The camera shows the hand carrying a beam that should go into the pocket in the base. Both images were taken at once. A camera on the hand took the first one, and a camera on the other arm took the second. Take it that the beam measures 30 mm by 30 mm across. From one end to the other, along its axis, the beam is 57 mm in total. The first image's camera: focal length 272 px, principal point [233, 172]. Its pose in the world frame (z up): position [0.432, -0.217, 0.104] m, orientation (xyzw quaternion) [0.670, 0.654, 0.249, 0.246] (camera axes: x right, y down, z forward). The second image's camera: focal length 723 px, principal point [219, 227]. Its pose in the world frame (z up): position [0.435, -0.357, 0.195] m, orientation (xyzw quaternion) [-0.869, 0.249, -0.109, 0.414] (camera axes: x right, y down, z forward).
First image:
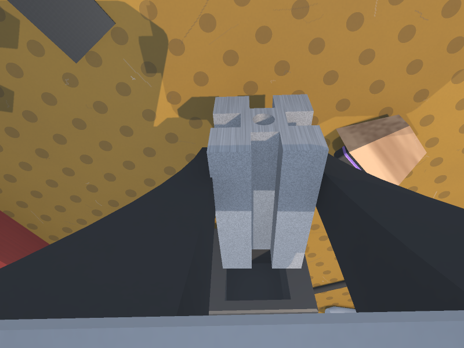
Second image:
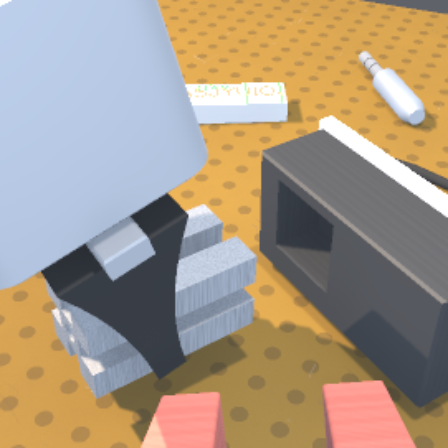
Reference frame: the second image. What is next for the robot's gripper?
Roll the beam 2° counterclockwise, as seen from its back end. Move the beam 1.4 mm down in the image. Then slide it straight in.
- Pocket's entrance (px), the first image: [255, 269]
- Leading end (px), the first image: [259, 235]
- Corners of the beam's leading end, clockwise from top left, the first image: [226, 209], [290, 208], [301, 268], [222, 268]
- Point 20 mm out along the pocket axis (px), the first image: [256, 246]
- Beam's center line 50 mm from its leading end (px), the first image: [263, 138]
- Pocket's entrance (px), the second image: [302, 236]
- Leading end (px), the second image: [228, 263]
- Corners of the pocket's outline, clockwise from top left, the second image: [278, 179], [333, 225], [326, 293], [275, 245]
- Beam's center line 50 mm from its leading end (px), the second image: [89, 324]
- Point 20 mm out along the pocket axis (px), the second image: [254, 257]
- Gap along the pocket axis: 29.6 mm
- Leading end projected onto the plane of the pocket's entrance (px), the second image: [301, 232]
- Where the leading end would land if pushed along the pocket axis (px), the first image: [257, 271]

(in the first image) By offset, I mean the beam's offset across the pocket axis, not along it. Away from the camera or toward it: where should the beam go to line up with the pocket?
Away from it

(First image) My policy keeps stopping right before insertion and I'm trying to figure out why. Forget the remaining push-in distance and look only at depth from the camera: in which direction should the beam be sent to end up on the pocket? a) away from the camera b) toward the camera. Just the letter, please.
a

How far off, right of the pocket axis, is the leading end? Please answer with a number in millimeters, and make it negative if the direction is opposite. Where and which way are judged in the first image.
1.0

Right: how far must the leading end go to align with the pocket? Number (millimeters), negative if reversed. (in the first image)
-1.0
